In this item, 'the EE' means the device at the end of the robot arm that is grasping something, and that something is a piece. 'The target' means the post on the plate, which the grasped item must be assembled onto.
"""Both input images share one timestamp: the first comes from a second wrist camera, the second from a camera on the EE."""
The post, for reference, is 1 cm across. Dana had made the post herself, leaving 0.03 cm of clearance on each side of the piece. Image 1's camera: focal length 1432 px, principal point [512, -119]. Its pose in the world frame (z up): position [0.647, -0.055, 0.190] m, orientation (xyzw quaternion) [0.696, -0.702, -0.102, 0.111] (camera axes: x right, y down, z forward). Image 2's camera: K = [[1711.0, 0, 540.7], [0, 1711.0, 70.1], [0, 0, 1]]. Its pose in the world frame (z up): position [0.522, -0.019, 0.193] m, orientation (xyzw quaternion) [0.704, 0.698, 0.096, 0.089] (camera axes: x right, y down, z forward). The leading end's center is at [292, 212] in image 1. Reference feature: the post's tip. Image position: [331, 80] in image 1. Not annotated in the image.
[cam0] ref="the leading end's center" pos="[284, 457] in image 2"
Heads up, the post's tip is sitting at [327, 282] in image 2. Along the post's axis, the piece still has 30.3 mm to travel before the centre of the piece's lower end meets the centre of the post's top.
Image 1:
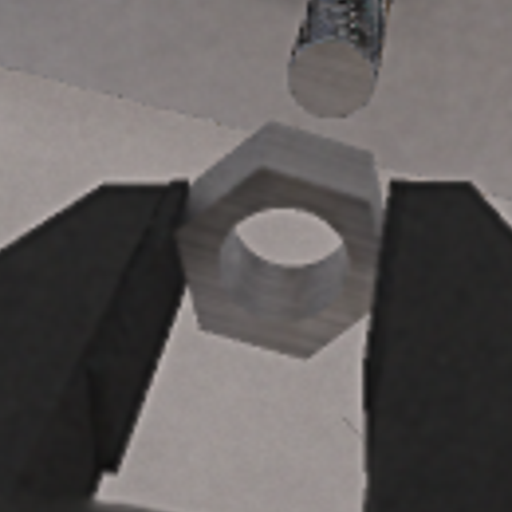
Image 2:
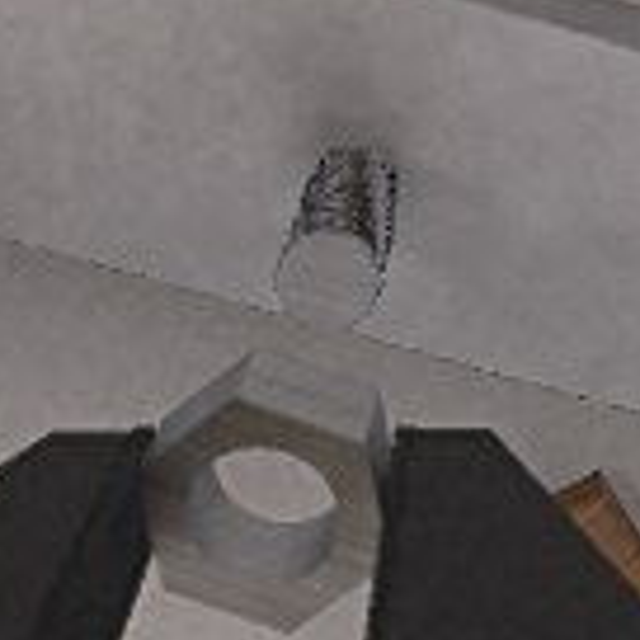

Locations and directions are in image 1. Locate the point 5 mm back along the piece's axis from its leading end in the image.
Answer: [287, 243]
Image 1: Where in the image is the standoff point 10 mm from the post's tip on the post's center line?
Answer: [320, 122]
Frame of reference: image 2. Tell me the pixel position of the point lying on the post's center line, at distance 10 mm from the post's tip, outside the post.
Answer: [314, 327]
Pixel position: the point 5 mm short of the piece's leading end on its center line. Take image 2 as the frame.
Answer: [271, 492]
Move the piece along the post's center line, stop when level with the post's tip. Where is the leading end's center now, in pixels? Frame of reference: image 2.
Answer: [329, 297]
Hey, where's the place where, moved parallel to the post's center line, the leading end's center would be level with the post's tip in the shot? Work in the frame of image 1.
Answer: [329, 67]
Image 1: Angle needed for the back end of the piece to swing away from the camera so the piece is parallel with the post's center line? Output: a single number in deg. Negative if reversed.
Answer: 1.0
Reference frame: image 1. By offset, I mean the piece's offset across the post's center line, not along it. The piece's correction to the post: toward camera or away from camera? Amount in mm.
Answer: Away from camera, 1.4 mm.
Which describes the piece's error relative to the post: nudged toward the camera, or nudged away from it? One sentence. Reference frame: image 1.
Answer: It's nudged toward the camera.
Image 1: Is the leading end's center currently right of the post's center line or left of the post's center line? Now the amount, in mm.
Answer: 0.5 mm left
